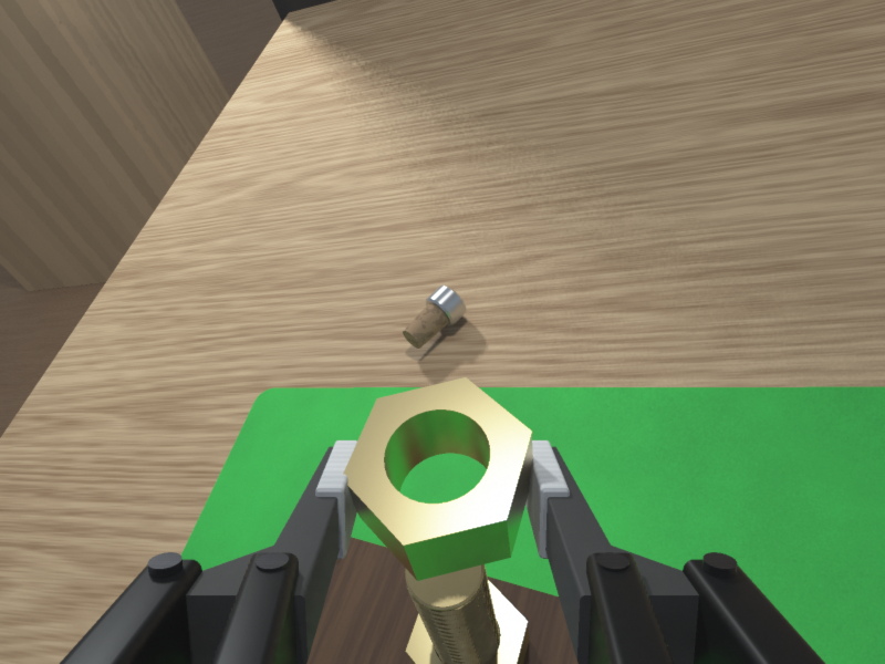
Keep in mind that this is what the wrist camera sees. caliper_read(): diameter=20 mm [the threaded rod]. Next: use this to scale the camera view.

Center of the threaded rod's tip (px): (444, 568)
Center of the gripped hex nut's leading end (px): (447, 496)
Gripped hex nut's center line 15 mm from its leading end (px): (438, 459)
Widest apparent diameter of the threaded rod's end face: 76 px
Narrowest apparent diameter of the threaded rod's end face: 72 px
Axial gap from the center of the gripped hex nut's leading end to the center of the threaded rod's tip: 33.2 mm
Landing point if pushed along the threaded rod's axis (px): (464, 559)
